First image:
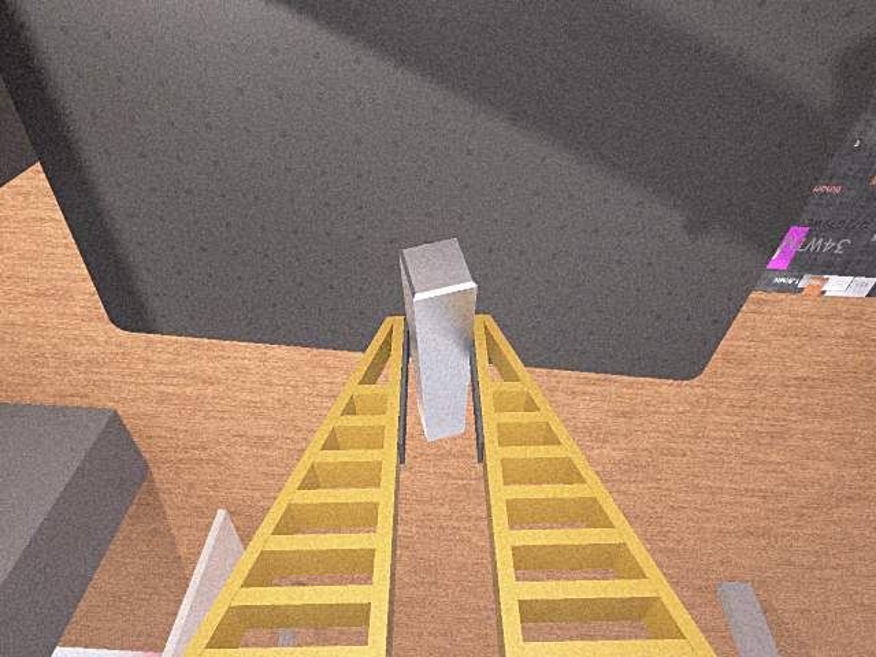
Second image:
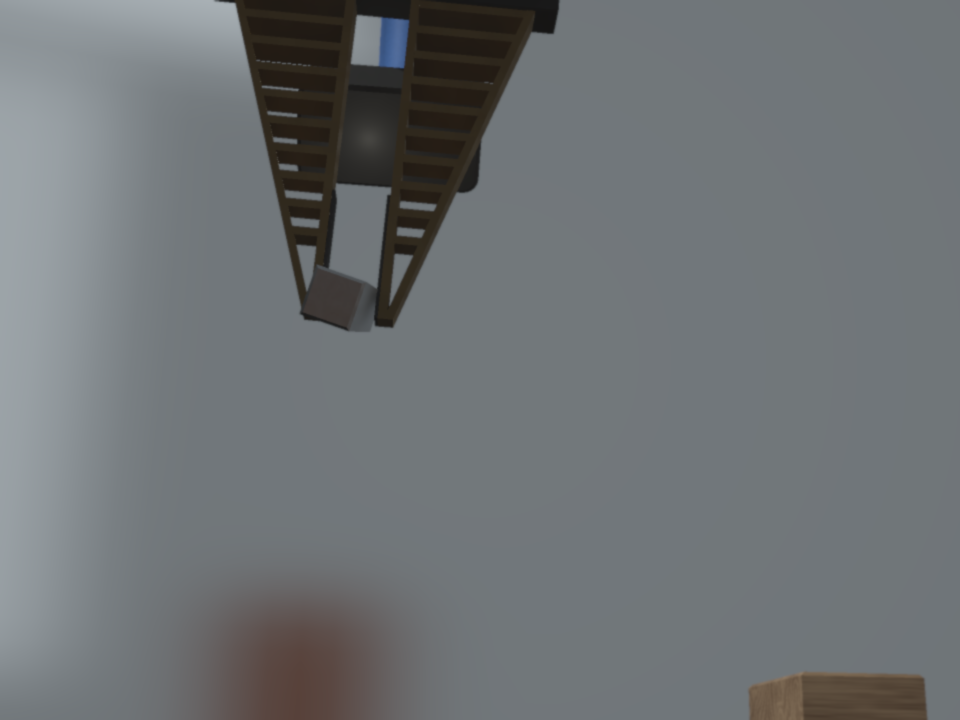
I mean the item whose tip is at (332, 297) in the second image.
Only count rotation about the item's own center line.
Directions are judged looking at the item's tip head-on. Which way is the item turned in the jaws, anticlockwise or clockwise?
clockwise
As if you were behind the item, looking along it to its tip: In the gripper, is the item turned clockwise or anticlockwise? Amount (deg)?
anticlockwise, 14.1°
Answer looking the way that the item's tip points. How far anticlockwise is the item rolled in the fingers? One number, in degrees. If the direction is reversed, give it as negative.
14.1
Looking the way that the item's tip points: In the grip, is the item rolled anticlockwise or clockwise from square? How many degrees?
anticlockwise, 14.1°
